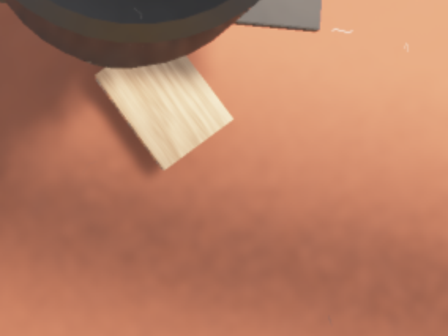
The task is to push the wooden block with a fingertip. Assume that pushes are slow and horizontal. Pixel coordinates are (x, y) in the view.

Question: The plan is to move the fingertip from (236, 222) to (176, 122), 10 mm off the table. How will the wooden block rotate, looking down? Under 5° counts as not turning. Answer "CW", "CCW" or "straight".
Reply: straight
